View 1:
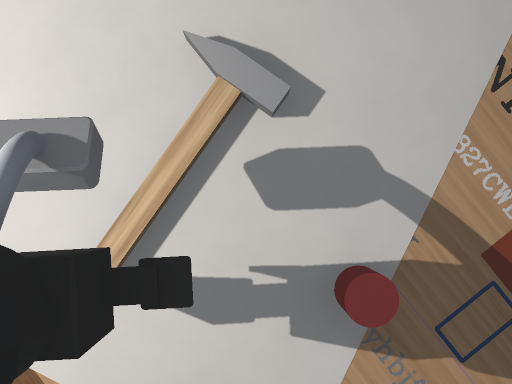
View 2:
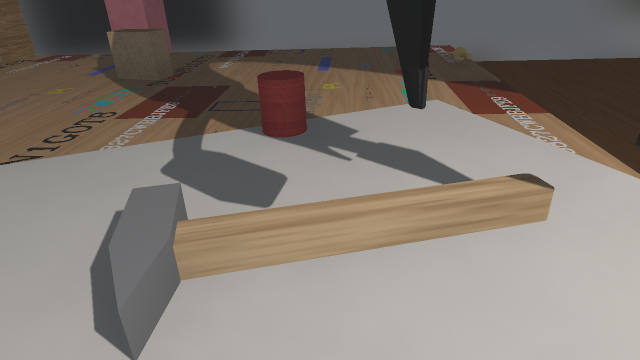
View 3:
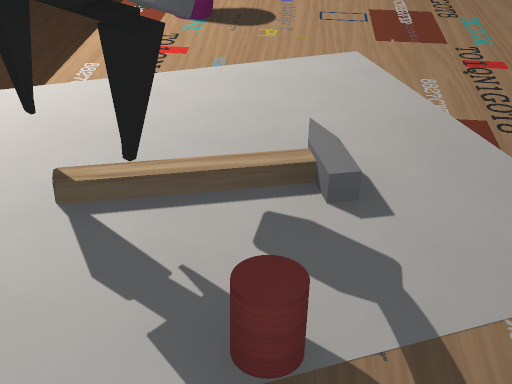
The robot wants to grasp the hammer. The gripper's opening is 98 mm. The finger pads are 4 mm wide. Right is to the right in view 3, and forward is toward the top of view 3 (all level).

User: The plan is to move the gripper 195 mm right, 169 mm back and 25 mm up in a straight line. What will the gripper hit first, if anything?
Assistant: Nothing
